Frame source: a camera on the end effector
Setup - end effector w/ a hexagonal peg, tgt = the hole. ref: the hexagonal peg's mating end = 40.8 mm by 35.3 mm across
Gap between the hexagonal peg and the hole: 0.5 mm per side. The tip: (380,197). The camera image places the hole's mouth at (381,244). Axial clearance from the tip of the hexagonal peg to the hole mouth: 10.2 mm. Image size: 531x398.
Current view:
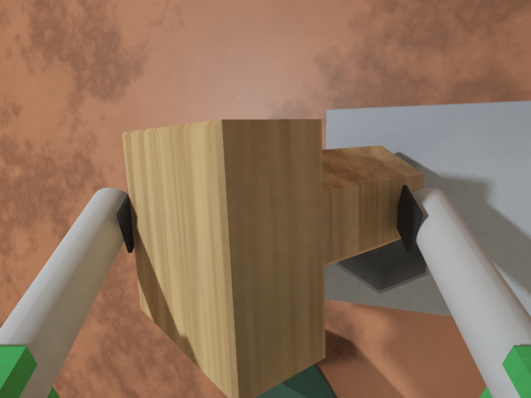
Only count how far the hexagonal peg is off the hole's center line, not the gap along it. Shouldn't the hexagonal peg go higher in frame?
No

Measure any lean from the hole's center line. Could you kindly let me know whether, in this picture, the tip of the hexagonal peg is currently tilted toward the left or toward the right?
The tip is tilted toward the right.

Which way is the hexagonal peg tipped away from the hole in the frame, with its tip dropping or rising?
rising

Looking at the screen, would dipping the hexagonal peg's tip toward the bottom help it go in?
Yes

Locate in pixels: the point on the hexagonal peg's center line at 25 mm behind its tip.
(338,206)

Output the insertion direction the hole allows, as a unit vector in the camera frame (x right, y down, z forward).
[0.35, -0.10, 0.93]

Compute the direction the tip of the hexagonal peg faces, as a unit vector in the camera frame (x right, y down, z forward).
[0.79, -0.14, 0.60]

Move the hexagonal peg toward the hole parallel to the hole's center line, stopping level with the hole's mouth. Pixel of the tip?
(382,195)

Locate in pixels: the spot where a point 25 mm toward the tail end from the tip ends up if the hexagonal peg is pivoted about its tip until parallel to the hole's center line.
(375,204)

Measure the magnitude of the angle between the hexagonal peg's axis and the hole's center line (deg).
32 deg
